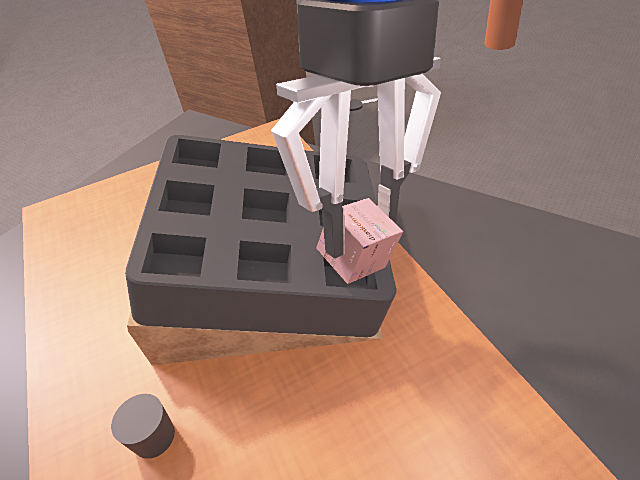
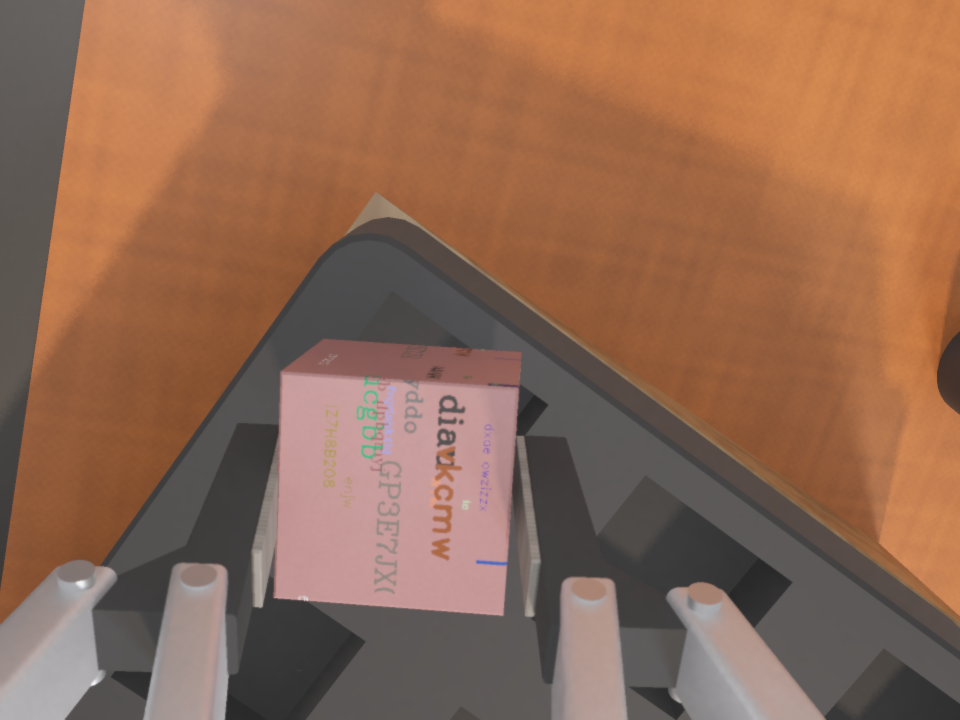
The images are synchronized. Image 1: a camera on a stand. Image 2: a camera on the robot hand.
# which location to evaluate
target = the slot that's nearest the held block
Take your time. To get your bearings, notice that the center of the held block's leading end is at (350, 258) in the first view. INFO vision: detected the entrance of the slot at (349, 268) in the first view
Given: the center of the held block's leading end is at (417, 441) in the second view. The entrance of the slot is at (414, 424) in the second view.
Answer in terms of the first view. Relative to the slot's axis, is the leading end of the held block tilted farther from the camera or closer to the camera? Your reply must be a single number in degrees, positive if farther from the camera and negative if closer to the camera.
-1
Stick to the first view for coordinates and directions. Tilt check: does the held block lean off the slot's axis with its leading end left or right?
Left
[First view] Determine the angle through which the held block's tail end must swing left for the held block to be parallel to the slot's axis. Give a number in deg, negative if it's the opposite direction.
+3
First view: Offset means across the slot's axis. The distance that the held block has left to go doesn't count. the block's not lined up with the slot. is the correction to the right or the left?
to the right
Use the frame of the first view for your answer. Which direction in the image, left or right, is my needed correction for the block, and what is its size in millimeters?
Right, 1.2 mm
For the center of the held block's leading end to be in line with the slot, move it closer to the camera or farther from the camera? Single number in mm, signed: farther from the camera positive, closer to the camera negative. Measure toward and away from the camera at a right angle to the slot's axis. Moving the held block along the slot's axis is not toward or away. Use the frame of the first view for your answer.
+0.6
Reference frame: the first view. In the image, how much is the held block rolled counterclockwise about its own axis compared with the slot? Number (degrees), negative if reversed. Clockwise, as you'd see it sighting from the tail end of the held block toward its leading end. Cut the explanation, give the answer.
+33
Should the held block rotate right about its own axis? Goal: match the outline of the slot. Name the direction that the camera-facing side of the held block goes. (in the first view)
No
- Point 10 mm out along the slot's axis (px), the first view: (352, 258)
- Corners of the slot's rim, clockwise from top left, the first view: (322, 247), (370, 251), (377, 289), (326, 286)
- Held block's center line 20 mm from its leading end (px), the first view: (359, 237)
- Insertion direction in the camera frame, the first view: [-0.19, 0.71, 0.68]
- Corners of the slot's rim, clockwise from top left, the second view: (391, 290), (548, 404), (435, 551), (280, 443)
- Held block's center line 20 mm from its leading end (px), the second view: (404, 469)
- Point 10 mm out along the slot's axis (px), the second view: (410, 437)
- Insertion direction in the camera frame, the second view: [0.00, -0.20, 0.98]
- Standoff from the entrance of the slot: 10.0 mm
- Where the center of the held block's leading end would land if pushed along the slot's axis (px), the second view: (420, 427)
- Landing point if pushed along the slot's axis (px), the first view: (347, 268)
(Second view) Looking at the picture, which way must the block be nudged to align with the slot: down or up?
Up
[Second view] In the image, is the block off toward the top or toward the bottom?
Bottom
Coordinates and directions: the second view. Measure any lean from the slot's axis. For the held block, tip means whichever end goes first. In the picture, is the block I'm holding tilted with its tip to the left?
No
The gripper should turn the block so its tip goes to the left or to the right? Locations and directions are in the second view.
So the tip goes to the left.
